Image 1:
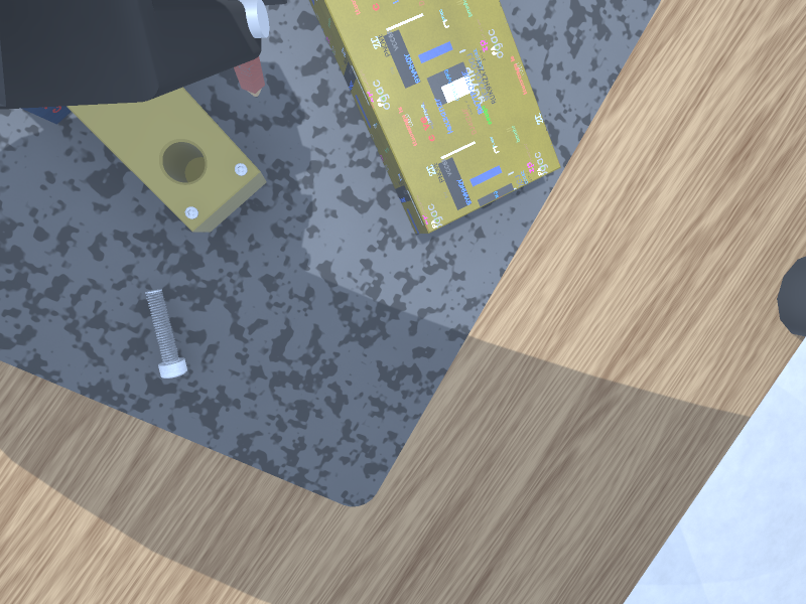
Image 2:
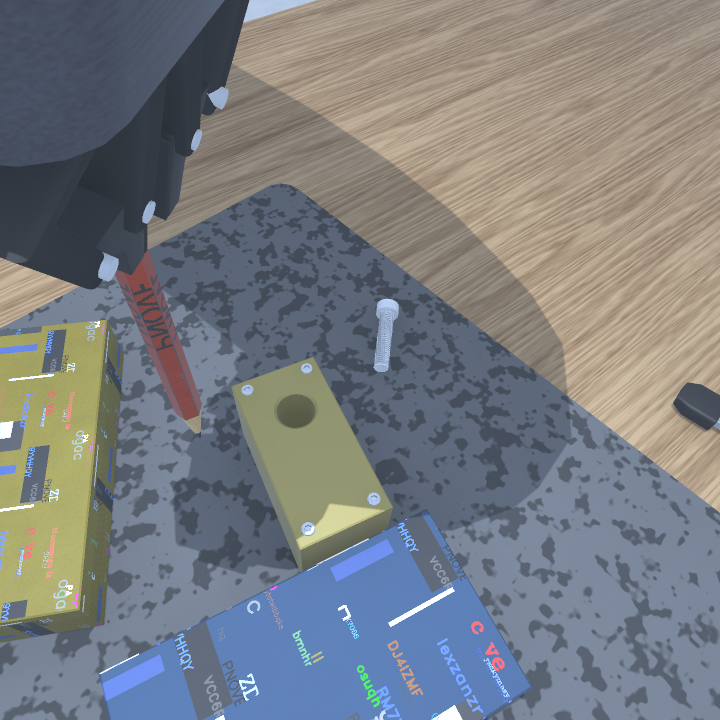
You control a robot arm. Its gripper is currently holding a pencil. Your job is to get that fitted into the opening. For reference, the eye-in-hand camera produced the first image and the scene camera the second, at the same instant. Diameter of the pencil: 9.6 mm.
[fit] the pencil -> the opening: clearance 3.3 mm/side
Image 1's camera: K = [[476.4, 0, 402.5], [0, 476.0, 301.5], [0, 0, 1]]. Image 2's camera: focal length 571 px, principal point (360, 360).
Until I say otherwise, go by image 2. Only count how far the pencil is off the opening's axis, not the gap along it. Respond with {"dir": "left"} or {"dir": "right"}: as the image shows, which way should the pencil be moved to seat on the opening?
{"dir": "right"}
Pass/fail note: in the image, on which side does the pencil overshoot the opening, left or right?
Left
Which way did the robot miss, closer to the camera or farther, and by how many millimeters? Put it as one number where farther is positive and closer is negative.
-5.1 mm
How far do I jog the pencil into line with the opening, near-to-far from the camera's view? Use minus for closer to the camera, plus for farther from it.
+5.1 mm
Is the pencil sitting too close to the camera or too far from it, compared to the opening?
Too close
